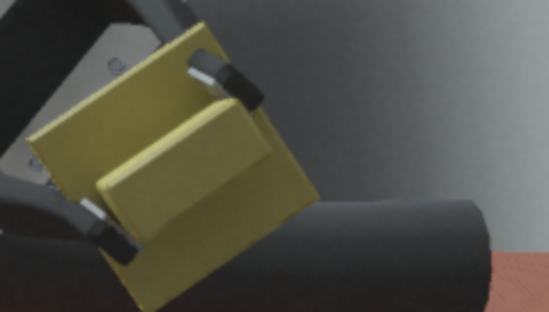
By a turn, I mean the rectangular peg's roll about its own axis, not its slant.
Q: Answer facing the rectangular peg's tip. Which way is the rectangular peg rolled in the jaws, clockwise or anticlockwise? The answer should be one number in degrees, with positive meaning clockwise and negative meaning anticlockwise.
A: 17
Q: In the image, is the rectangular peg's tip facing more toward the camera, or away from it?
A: toward
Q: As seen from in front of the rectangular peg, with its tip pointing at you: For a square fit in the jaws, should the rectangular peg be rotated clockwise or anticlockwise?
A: anticlockwise
